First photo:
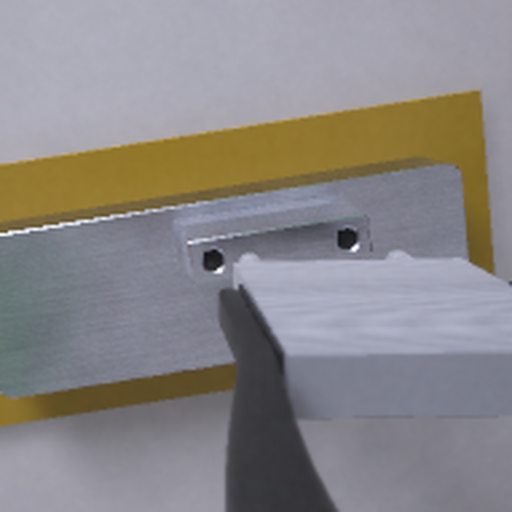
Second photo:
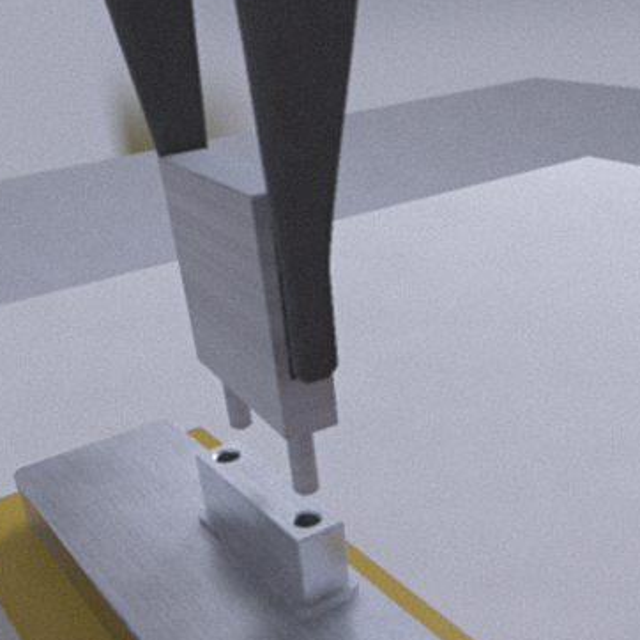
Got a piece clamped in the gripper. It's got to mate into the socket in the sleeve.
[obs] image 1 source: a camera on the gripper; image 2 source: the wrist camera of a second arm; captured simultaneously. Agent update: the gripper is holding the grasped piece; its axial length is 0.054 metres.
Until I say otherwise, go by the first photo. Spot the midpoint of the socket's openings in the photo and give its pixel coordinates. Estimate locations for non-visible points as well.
(280,250)

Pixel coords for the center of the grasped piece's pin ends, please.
(322,261)

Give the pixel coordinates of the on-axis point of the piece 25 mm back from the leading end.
(366,303)

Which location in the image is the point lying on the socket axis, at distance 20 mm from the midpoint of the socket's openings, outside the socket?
(308,276)

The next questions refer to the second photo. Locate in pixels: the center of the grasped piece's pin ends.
(271,455)

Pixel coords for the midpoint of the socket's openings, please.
(264,485)

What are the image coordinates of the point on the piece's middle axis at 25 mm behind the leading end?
(253,337)

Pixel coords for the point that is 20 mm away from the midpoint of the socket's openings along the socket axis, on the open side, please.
(252,400)

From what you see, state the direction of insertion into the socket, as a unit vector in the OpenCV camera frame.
[0.07, 0.82, 0.57]

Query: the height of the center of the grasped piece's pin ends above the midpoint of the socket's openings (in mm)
10.3

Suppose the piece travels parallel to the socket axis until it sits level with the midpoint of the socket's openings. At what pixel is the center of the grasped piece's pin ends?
(277,499)

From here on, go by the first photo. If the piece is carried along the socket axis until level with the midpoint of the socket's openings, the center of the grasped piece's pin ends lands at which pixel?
(307,248)

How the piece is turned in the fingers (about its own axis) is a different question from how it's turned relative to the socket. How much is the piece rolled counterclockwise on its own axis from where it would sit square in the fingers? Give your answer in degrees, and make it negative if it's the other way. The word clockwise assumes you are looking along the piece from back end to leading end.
0

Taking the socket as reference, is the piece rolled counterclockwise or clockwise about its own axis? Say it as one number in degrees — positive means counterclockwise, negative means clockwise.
-7

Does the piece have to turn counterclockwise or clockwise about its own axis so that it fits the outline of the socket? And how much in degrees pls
7 degrees counterclockwise

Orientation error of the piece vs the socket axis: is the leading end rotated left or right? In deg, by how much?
2 degrees right

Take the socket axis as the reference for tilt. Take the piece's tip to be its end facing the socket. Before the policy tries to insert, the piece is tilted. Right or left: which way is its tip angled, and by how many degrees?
Right, 2 degrees
